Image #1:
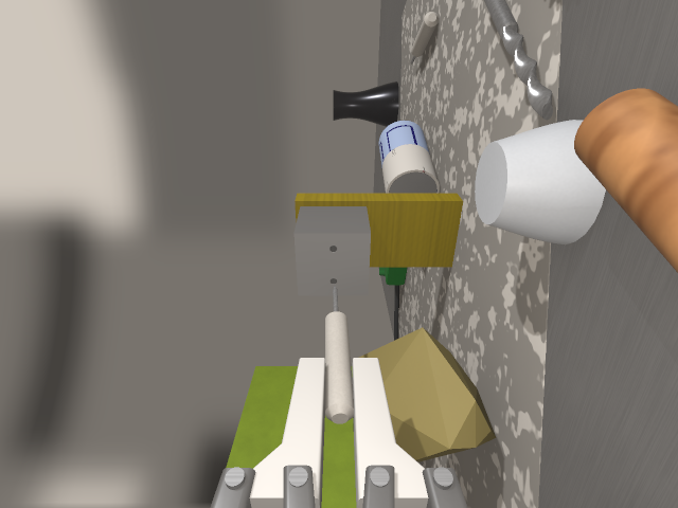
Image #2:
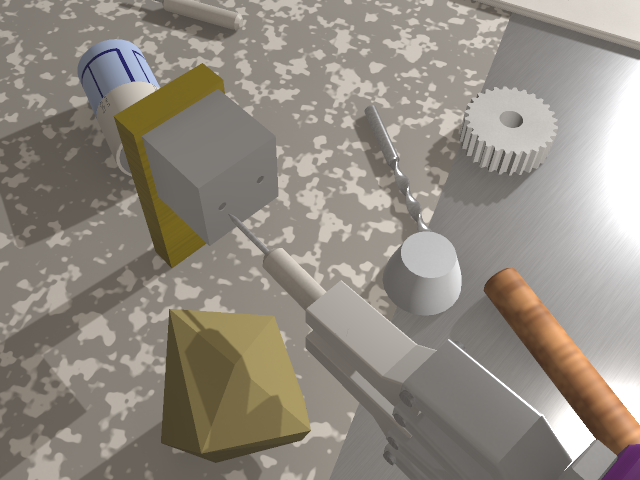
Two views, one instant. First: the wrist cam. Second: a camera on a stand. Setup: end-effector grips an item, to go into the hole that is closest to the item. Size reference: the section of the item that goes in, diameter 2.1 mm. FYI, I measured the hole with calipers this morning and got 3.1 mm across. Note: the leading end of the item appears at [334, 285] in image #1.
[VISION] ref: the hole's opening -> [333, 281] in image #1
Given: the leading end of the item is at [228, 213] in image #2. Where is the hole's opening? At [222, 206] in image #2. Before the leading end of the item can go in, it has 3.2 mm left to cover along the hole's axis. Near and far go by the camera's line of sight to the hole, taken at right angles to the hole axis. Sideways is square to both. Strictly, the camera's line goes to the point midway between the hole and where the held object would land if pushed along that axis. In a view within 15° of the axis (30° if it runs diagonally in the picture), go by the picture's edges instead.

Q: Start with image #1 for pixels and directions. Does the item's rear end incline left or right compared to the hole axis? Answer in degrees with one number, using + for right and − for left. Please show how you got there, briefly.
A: Leading end at [334, 285]
50 mm back along its center line: [338, 370]
If it were straight, that would be at [333, 367]
The difference has a component of 4.8 px right
At about 2.91 px/mm, that's 4.8 / 2.91 = 1.6 mm
Its rear end leans asin(1.6 / 50) = 2° that way, so its leading end points left
Final answer: 2

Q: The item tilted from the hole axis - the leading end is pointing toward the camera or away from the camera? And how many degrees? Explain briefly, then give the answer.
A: If it were straight, the item would be seen about 34° from end-on
It's seen about 36° from end-on
Its rear end leans 36 - 34 = 2° away from the camera, so its leading end points toward the camera
Final answer: toward, 2 deg
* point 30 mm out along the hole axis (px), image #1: [332, 323]
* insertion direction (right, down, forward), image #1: [0.00, -0.49, 0.87]
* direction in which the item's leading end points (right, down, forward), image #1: [-0.03, -0.51, 0.86]
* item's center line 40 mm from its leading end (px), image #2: [305, 290]
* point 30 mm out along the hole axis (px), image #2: [281, 260]
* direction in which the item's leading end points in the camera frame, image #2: [-0.67, -0.64, 0.38]
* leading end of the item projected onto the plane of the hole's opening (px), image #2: [222, 208]
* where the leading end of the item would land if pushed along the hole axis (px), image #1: [334, 282]
